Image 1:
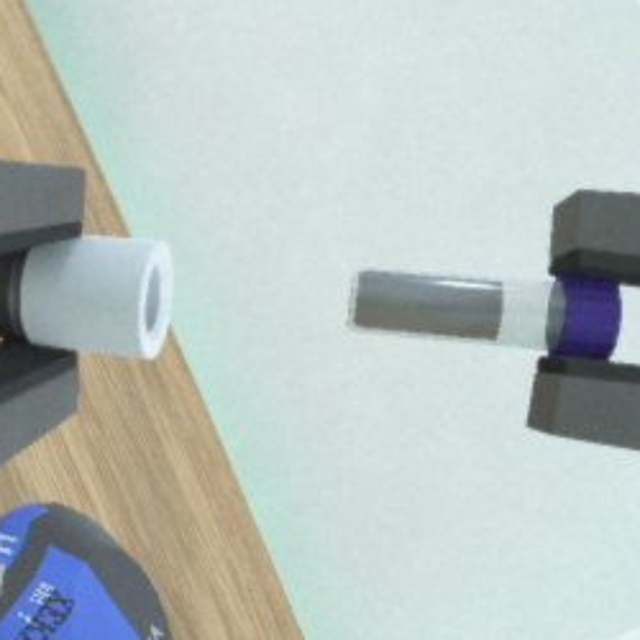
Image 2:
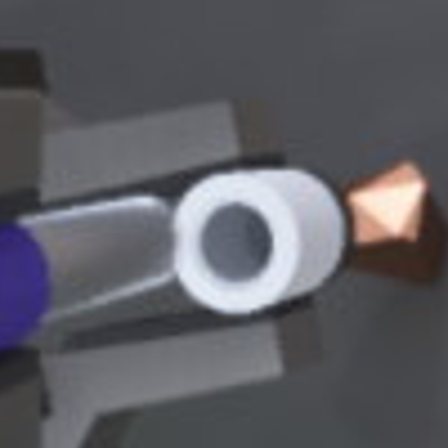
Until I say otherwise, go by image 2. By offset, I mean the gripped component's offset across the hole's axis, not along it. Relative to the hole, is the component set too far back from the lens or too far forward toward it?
Too far forward toward the lens, 2 mm.

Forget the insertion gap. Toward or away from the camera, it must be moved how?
Away from the camera

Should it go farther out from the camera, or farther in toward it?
Farther out from the camera, 2 mm.

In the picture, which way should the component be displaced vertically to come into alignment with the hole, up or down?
Down

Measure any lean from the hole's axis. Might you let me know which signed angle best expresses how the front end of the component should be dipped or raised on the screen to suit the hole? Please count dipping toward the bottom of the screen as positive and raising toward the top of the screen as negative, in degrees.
+2°
